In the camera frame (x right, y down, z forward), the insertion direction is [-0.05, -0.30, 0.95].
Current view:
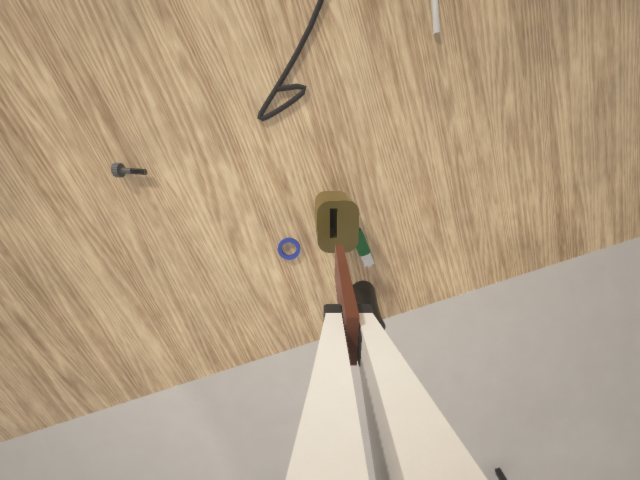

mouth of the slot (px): (333, 223)
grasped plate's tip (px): (338, 260)
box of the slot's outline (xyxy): [329, 208, 337, 238]
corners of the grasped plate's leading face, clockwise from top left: (335, 244), (343, 244), (342, 276), (334, 276)
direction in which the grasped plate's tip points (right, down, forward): [0.00, -0.33, 0.94]
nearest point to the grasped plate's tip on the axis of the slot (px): (338, 237)
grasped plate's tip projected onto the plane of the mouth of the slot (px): (333, 243)
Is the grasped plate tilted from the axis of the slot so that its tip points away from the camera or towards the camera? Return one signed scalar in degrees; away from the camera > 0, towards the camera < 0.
-1
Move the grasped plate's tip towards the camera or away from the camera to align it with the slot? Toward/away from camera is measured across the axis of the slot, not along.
towards
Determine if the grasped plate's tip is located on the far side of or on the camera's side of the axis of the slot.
far side
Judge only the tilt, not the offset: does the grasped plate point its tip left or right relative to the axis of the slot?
right
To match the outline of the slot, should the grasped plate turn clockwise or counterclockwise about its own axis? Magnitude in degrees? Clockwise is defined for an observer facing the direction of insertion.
1° counterclockwise
